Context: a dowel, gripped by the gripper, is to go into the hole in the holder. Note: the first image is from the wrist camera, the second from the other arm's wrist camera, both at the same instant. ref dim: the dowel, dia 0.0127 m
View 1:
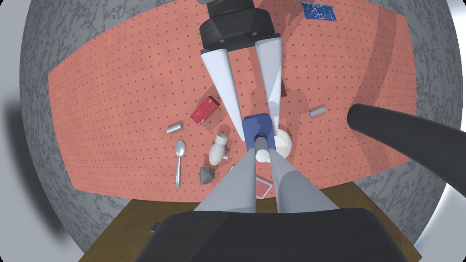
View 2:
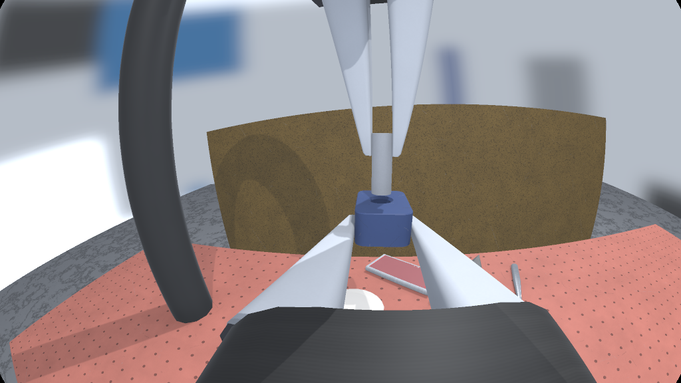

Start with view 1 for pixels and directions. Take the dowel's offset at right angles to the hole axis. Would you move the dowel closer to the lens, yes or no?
Yes
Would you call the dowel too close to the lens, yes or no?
No
